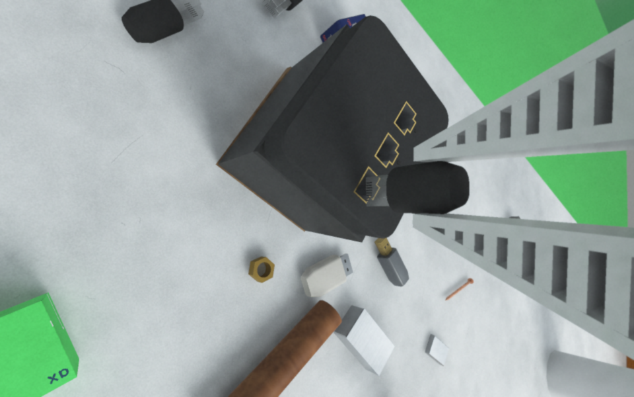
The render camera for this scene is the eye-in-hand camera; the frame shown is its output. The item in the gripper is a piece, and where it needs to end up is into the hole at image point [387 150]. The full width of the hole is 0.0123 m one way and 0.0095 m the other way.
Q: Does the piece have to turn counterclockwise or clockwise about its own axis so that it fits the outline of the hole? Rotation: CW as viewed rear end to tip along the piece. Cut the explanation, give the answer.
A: clockwise
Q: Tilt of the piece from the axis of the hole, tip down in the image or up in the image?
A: down
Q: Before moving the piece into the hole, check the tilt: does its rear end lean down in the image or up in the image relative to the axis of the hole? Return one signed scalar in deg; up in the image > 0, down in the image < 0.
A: +2
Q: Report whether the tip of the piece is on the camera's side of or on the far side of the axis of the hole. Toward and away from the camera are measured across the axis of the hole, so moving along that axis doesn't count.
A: camera's side
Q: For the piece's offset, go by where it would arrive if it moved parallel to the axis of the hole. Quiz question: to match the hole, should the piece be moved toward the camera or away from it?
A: Away from it
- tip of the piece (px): (372, 191)
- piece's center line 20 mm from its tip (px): (409, 189)
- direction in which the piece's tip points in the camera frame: [-0.50, 0.02, 0.87]
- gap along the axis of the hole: 0.46 cm
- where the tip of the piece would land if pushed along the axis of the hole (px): (364, 191)
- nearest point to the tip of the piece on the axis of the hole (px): (394, 148)
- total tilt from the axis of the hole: 2 deg
